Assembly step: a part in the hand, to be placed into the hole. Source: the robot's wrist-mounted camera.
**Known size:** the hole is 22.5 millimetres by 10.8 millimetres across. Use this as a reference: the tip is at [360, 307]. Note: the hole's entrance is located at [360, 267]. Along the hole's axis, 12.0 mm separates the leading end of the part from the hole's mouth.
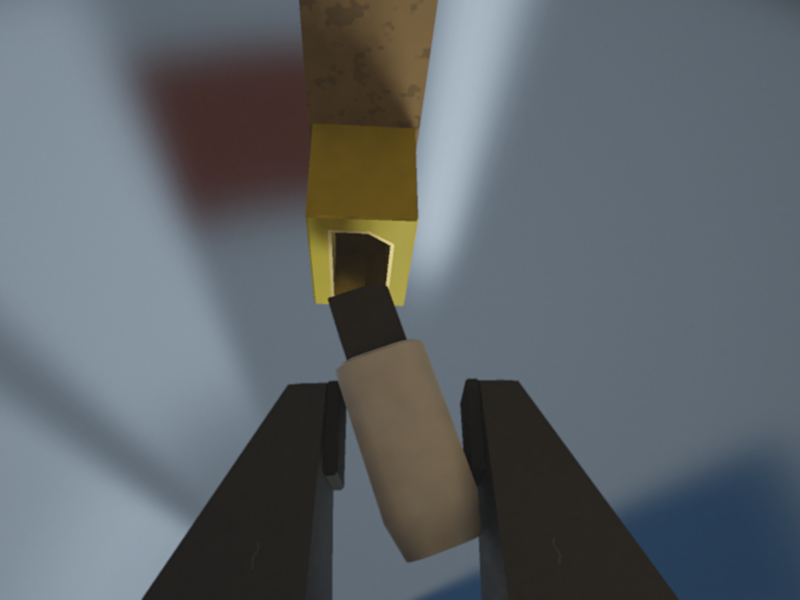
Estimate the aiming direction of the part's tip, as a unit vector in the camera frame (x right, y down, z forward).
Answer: [-0.33, -0.90, 0.28]

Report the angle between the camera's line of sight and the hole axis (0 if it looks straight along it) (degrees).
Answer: 57°

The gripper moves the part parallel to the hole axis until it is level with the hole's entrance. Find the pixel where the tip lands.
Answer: [361, 251]

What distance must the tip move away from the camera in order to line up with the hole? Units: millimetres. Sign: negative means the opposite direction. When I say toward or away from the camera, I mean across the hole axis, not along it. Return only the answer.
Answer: 6

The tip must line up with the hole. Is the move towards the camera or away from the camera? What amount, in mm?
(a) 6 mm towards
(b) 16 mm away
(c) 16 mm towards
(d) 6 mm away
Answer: d

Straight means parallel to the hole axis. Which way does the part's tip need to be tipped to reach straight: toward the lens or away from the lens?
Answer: Away from the lens, by 11°.

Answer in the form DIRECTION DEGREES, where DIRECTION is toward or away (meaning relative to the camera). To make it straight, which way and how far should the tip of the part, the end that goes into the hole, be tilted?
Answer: away 11

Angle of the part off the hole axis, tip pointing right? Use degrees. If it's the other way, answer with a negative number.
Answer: -19

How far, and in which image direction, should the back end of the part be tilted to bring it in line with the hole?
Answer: 19° to the left

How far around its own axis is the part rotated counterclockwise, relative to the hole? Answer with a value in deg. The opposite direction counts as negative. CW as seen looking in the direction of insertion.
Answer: 5
